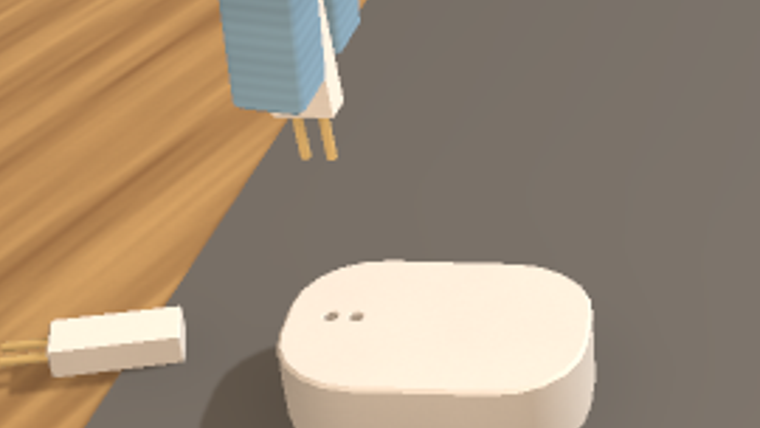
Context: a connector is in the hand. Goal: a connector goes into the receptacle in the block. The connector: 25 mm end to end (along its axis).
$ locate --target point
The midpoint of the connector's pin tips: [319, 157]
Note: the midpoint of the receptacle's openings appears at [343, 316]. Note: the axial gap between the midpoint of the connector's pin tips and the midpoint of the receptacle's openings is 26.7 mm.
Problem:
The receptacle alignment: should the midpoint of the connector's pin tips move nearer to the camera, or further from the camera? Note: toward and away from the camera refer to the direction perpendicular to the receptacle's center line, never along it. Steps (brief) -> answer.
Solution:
Lower end at [319, 157], receptacle at [343, 316]
Gap along the axis ≈ 26.7 mm
Pushed straight in, it lands at [345, 321]
Its miss has a component of 5.8 px nearer to the camera
Scale that way ≈ 4.09 px/mm
Offset = 5.8 / 4.09 = 1.4 mm
Answer: Further
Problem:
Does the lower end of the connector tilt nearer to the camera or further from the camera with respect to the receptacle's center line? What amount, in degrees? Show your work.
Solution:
If it were straight, the connector would be seen about 60° from end-on
It's seen about 62° from end-on
Its rear end leans 62 - 60 = 2° further from the camera, so its lower end points nearer to the camera
Answer: 2° nearer
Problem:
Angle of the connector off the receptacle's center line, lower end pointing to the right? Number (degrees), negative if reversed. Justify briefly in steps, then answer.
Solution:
Lower end at [319, 157]
10 mm back along its center line: [304, 88]
If it were straight, that would be at [308, 89]
The difference has a component of 4.2 px to the left
At about 8.09 px/mm, that's 4.2 / 8.09 = 0.5 mm
Its rear end leans asin(0.5 / 10) = 3° that way, so its lower end points to the right
Answer: 3
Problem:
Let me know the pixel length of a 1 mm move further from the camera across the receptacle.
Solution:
4.1
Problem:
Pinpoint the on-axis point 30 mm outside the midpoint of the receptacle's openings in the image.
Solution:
[313, 130]
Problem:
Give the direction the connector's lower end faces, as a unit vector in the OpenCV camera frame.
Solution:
[0.02, 0.79, 0.61]
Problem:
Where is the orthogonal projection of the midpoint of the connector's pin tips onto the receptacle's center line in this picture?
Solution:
[316, 152]
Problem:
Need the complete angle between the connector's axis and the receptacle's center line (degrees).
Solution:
3
